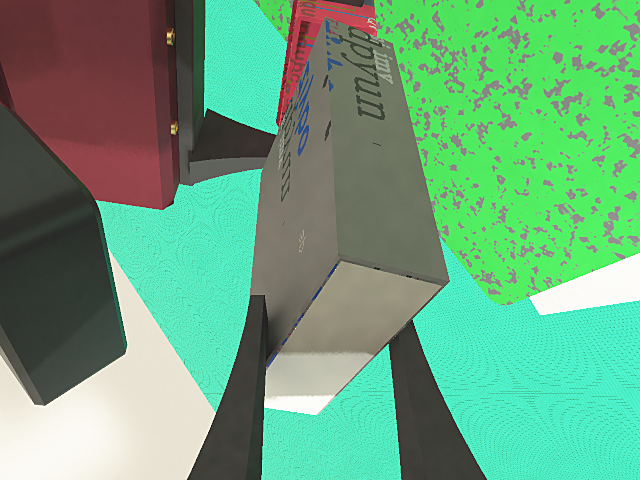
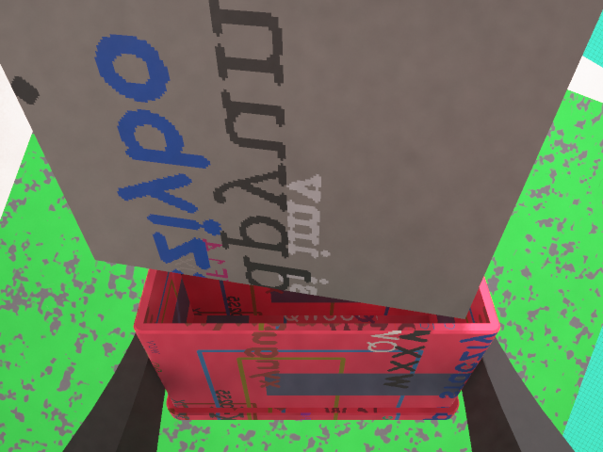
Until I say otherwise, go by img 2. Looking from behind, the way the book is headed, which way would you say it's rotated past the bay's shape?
Clockwise.

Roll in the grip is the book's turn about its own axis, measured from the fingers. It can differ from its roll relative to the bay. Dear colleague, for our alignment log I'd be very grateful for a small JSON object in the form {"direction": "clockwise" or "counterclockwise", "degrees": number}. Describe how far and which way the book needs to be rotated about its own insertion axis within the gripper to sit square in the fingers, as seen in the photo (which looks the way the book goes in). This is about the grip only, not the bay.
{"direction": "counterclockwise", "degrees": 22}

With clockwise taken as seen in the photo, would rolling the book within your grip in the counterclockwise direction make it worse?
No

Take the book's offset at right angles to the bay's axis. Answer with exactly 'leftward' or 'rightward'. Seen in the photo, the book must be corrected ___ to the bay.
rightward

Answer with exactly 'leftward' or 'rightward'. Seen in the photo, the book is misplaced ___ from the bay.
leftward

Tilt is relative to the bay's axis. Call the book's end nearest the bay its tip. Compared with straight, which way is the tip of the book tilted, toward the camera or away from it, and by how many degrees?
Toward the camera, 3°

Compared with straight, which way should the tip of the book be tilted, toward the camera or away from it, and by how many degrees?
Away from the camera, 3°
